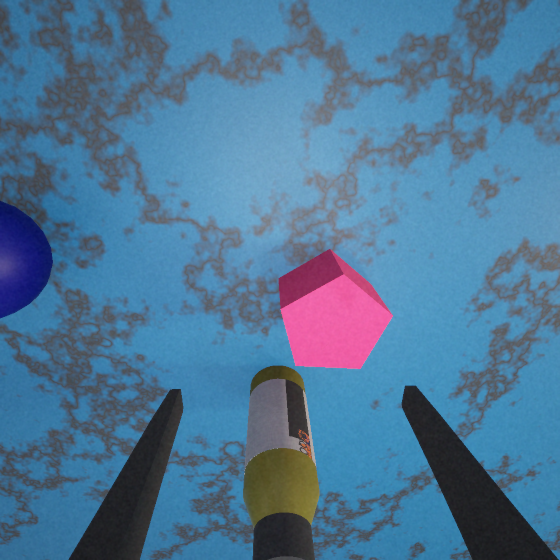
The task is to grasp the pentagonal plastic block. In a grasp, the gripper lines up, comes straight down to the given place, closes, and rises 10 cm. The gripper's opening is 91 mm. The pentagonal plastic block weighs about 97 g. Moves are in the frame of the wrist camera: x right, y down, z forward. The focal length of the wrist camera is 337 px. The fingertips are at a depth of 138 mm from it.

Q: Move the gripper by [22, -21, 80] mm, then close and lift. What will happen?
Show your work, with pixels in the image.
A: Open fingertips: [252, 322] and [391, 321]
Their height above the table: 13 mm
Way in: clear.
The fingers overlap it by 29 mm from their tips.
Width at the pads: 50 mm
Once gripped, the pads press on it about 20° from head-on.
Weight: about 97 g
Center of mass: [328, 310], 13 mm horizontally from the middle of where it's gripped
The pads can hold that.
Answer: It's held firmly, and lifts cleanly.
